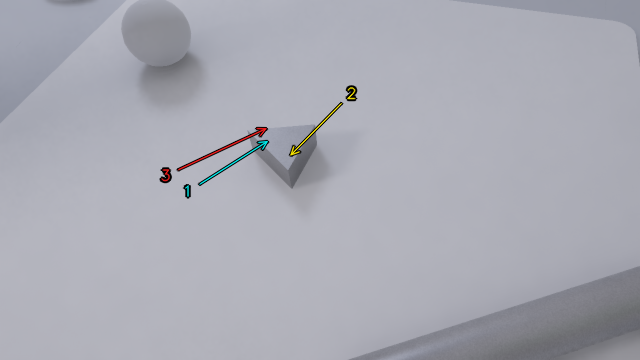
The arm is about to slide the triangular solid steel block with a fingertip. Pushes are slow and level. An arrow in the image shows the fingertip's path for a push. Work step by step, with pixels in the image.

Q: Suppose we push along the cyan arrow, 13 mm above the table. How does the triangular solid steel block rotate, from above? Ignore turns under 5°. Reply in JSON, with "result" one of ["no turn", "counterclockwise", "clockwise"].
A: Center of mass: (285, 151)
Path: (199, 184) to (267, 141)
Looking along the push, its line passes 9 mm left of the center of mass.
Pushing on the left turns it clockwise.
Answer: {"result": "clockwise"}
